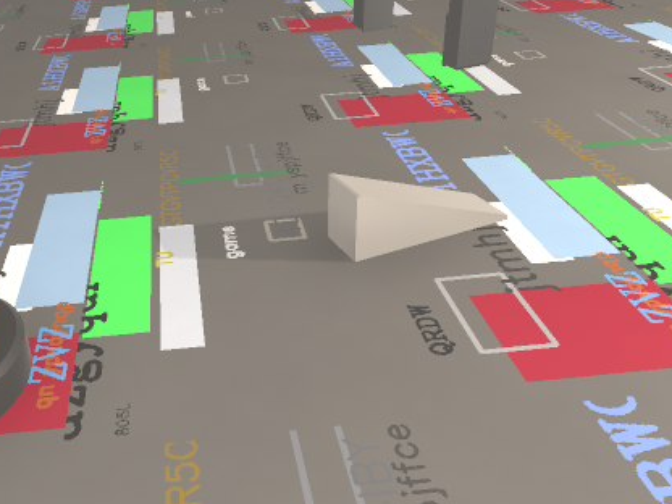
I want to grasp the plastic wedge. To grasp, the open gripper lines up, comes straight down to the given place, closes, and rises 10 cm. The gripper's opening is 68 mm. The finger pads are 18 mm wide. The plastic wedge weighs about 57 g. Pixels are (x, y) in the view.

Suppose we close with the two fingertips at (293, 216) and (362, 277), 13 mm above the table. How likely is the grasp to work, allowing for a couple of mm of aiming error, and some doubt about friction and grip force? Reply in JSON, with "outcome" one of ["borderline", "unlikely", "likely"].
{"outcome": "unlikely"}
